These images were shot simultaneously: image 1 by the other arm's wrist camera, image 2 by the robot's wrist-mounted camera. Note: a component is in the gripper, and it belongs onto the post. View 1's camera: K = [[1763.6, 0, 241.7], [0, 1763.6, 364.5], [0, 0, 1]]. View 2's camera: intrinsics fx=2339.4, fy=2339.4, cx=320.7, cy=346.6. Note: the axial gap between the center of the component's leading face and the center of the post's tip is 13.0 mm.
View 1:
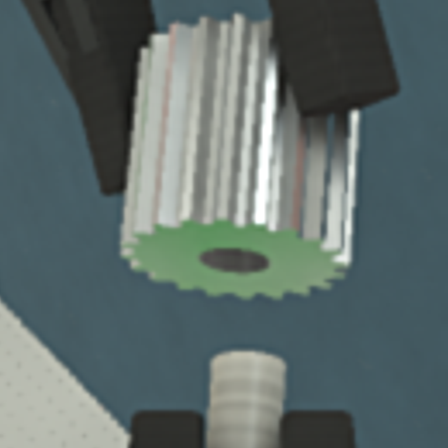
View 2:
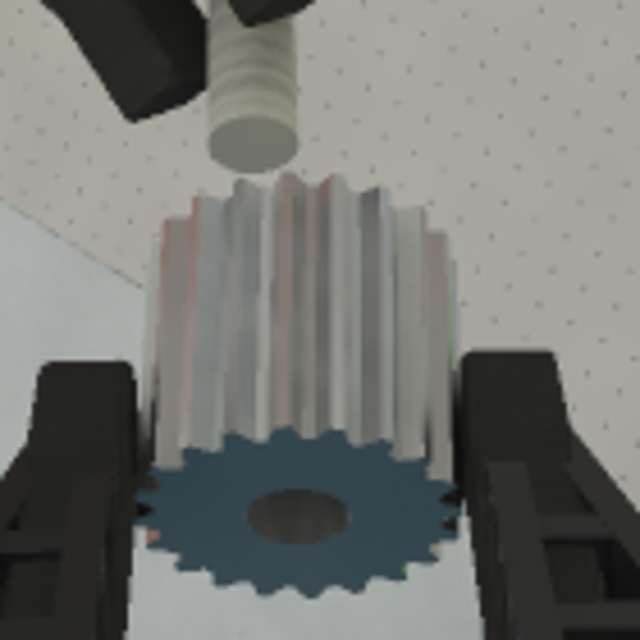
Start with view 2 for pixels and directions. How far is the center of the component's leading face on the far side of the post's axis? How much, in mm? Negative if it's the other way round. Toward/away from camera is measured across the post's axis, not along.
0.3
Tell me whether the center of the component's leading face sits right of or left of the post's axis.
right
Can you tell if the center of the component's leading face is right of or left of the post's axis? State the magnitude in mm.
right, 3.9 mm
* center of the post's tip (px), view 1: (249, 363)
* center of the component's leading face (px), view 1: (234, 260)
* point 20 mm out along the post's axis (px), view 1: (260, 193)
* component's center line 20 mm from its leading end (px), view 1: (247, 96)
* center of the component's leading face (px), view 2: (302, 270)
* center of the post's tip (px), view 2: (253, 145)
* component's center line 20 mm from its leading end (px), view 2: (298, 476)
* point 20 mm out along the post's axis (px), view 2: (256, 339)
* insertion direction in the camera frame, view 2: [-0.03, -0.83, 0.56]
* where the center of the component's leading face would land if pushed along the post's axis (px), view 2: (298, 146)
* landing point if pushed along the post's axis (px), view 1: (226, 371)
